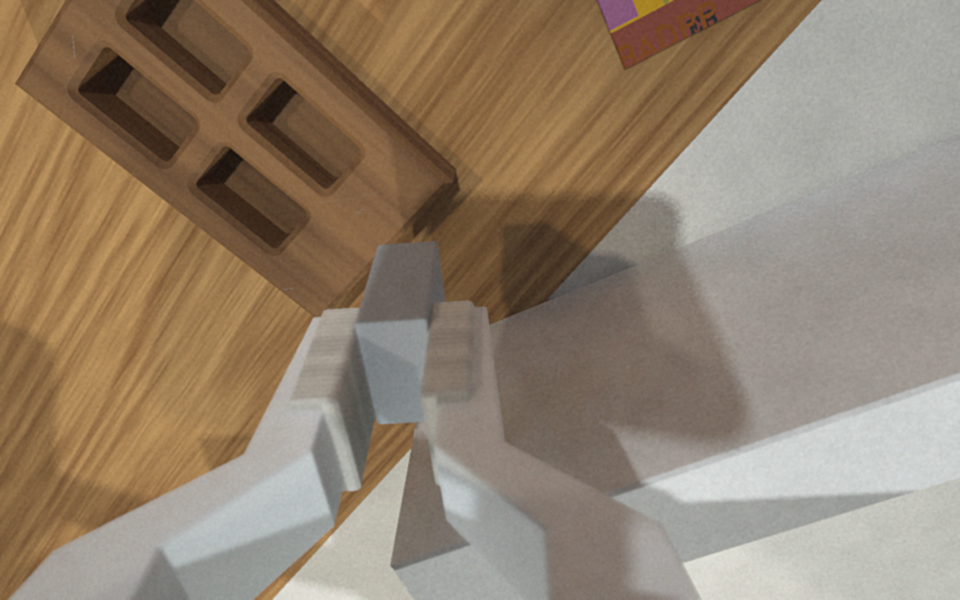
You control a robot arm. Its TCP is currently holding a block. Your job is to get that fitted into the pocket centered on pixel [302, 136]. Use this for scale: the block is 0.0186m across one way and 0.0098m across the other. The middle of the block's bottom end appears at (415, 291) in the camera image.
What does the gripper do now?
Tilt the block's rear end 8.4 degrees up in the image, pivoting on its leading end. Twist it 42.0 degrees counterclockwise, as seen from its rear end. Shift the block 23.3 mm left and 21.0 mm up in the image. Then slide it straight in.
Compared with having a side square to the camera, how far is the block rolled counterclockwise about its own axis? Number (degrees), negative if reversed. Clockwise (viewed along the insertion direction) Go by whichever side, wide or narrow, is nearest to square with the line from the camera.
16.1
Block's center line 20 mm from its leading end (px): (402, 366)
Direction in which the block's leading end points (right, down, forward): [0.01, -0.55, 0.84]
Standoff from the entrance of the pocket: 24.4 mm
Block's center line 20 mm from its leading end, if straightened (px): (399, 349)
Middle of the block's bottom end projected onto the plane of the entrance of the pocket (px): (427, 242)
